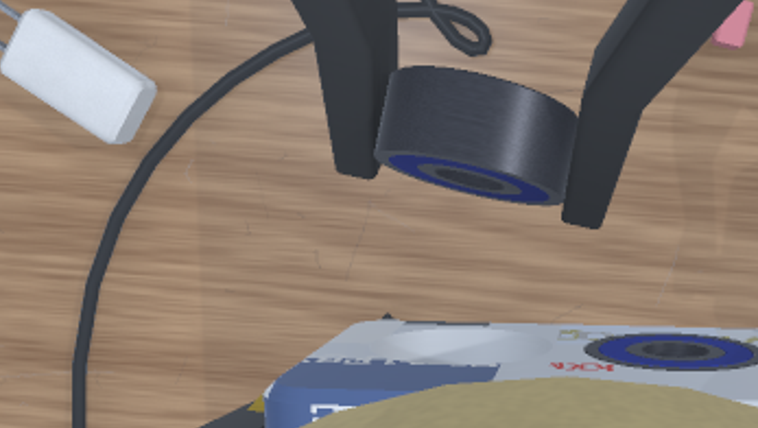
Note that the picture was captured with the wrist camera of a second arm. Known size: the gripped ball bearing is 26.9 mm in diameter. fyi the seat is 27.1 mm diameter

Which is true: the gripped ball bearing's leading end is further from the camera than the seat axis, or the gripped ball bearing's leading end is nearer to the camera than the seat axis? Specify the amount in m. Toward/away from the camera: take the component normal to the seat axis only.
nearer, 0.0029 m
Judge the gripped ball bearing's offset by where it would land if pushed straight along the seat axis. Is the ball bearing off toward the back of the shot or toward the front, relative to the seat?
Toward the front
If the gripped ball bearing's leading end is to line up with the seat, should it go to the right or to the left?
left
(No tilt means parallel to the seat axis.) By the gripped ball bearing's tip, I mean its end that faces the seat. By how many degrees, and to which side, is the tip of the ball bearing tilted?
13° to the left
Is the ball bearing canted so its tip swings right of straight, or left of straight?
Left
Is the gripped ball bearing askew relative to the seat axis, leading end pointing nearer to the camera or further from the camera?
nearer
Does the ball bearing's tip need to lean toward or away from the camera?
It needs to lean away from the camera.
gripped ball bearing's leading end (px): [469, 179]
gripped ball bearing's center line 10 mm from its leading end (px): [485, 108]
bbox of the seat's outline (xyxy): [370, 328, 552, 365]
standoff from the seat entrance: 0.0240 m
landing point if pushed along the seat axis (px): [471, 349]
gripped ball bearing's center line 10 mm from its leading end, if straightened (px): [469, 104]
